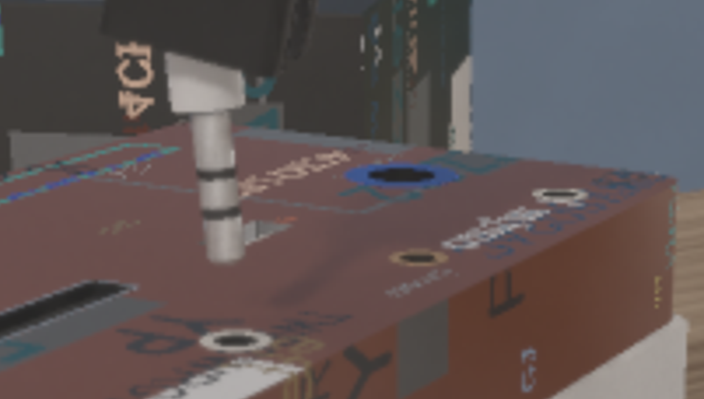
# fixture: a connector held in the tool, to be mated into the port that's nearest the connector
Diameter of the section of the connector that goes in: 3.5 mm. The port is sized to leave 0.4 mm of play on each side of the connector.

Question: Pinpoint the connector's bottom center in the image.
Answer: [227, 261]
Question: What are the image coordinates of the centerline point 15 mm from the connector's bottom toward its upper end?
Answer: [207, 94]
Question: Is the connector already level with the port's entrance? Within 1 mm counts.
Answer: No
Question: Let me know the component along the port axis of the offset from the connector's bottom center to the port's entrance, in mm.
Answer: 7.4 mm
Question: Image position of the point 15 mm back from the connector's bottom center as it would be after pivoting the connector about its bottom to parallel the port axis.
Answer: [220, 95]
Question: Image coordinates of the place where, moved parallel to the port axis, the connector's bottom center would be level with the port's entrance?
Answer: [230, 340]
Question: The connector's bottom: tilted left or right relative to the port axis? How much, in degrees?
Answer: Right, 4.6°
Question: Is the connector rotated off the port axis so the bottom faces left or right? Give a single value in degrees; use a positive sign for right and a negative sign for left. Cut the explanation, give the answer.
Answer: +4.6
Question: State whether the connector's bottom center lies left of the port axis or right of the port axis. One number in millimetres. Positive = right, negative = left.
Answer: -0.5
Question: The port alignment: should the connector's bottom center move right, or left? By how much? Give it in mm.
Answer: Right, 0.5 mm
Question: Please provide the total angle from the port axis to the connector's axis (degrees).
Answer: 5.0°
